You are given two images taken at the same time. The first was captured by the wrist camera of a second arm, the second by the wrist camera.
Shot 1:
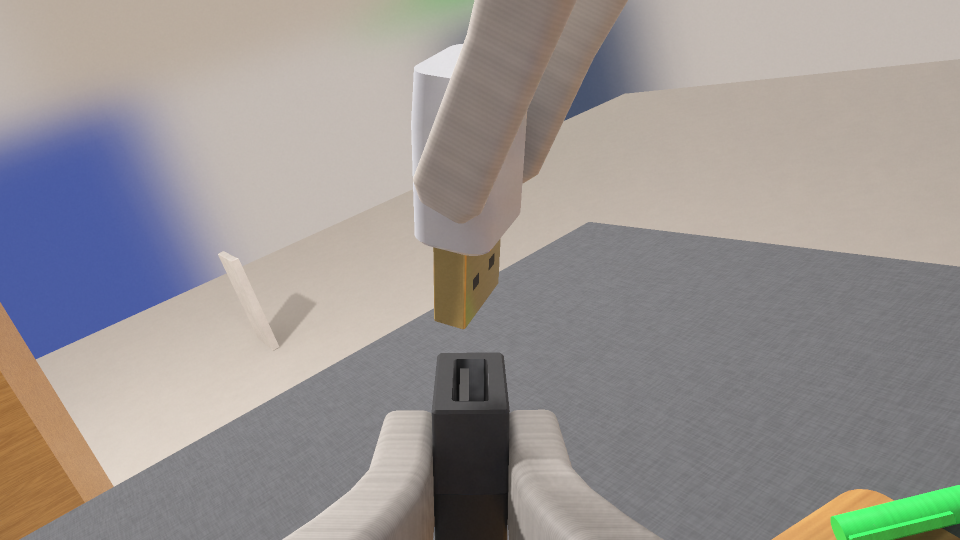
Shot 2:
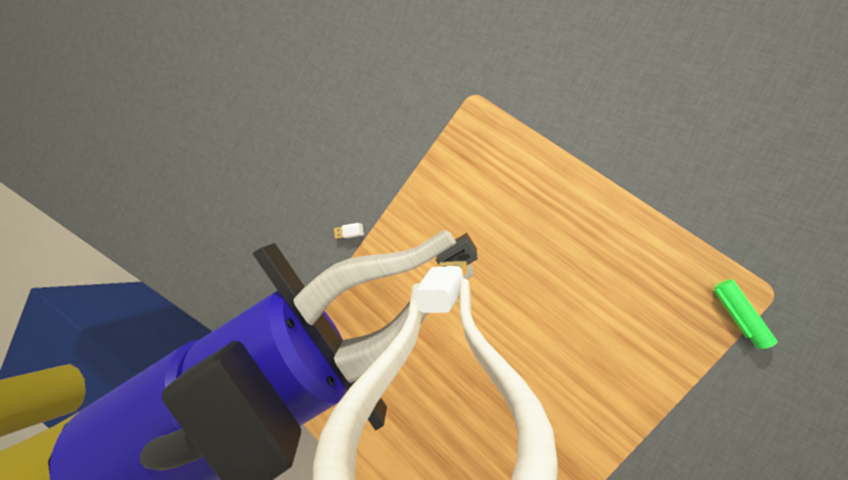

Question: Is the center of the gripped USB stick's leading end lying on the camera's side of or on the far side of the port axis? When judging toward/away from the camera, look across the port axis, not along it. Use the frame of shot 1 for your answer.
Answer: Camera's side
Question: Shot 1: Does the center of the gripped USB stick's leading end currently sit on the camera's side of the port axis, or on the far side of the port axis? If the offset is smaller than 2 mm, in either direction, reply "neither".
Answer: neither
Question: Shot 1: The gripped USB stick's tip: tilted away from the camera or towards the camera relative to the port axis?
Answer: Away
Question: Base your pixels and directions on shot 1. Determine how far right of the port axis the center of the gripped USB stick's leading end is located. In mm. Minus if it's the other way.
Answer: 0
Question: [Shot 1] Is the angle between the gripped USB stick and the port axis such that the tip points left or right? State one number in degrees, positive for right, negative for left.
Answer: -1.1
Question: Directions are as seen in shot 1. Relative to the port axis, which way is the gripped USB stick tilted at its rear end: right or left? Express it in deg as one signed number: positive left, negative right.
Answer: -1.1
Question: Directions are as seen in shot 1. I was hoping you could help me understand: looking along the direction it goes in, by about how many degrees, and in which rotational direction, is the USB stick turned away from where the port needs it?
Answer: 23.9° clockwise
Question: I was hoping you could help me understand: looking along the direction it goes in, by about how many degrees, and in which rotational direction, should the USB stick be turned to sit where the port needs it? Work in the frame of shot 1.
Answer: 23.9° counterclockwise
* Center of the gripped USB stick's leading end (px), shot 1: [467, 302]
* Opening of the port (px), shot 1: [470, 378]
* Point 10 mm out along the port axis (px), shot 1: [470, 314]
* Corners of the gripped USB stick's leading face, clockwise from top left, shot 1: [470, 276], [499, 283], [464, 331], [433, 322]
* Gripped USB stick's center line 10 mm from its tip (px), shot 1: [468, 239]
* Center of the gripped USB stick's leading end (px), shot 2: [453, 266]
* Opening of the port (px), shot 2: [456, 259]
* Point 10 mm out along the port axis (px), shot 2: [455, 264]
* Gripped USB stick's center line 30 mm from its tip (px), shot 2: [434, 297]
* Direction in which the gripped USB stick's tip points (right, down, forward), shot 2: [0.31, -0.33, 0.89]
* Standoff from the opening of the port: 12 mm
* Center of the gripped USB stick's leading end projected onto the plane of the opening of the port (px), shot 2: [454, 259]
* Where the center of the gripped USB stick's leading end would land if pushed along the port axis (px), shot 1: [468, 381]
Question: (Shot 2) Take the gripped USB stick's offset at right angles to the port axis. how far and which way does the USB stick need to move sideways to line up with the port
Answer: 1 mm right
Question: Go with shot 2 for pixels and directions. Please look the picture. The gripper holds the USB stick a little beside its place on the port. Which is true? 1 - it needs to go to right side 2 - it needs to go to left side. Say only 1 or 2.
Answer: 1
